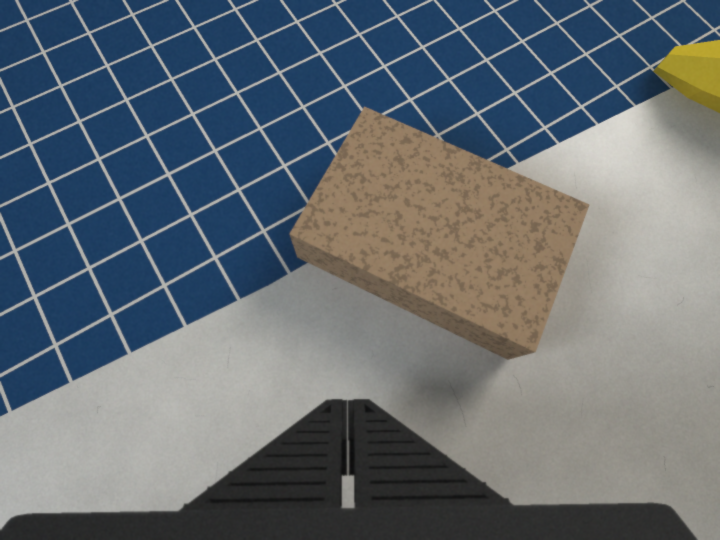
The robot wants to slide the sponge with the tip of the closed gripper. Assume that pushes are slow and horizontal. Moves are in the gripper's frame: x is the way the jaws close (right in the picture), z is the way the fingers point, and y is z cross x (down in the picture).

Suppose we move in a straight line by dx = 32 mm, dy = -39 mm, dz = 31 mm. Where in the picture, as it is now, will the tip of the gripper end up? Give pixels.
(437, 269)

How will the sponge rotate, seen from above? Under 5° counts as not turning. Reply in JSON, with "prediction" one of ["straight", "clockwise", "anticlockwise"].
{"prediction": "anticlockwise"}
